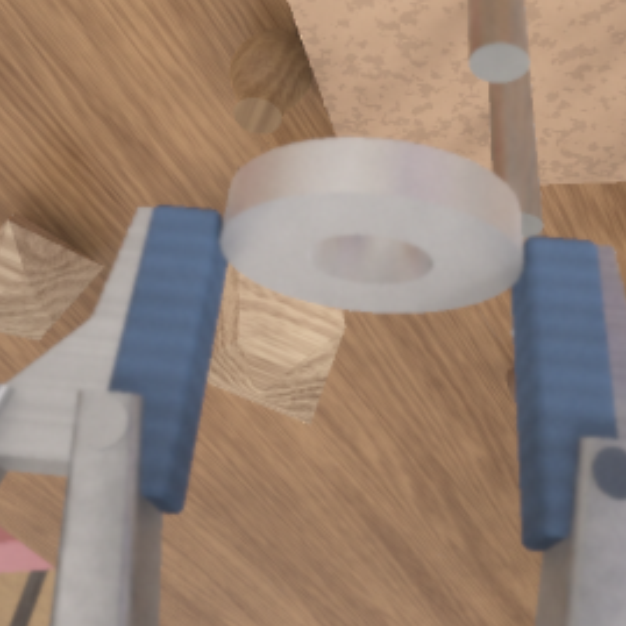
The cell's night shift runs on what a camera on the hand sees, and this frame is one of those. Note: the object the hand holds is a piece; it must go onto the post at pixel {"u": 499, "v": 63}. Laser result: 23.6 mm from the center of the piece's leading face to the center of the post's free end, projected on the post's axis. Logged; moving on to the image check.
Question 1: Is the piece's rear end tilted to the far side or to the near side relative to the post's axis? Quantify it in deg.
far side, 6 deg

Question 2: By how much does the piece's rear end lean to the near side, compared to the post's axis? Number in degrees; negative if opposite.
-6

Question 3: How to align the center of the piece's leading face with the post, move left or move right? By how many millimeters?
right, 16.3 mm

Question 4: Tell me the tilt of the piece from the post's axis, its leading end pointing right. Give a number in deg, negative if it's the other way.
0

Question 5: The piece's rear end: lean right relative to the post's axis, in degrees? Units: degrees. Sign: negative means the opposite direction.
0
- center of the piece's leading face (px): (373, 208)
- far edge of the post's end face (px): (497, 82)
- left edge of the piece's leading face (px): (232, 202)
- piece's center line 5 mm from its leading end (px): (370, 247)
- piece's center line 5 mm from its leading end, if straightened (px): (370, 245)
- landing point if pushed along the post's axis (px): (384, 64)
